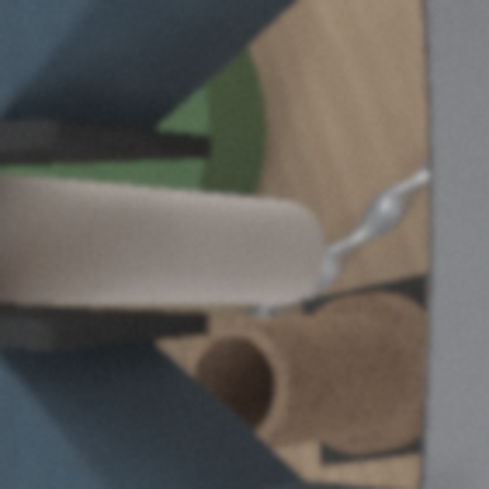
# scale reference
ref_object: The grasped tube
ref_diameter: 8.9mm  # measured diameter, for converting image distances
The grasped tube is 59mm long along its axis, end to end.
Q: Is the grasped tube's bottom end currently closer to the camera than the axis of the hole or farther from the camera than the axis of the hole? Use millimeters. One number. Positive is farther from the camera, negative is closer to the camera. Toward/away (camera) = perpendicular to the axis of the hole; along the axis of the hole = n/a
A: -6.0
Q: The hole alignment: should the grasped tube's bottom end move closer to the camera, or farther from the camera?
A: farther
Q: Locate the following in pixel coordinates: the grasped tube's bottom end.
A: (283, 252)
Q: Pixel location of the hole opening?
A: (233, 387)
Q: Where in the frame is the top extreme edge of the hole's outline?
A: (232, 335)
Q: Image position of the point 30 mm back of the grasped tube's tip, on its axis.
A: (78, 242)
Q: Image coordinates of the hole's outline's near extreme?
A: (275, 387)
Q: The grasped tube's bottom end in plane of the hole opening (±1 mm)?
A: yes
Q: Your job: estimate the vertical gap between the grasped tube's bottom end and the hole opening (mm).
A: 0.2 mm
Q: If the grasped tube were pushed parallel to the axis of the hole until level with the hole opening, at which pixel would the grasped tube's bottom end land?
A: (284, 252)
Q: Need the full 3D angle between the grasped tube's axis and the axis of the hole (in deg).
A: 1°
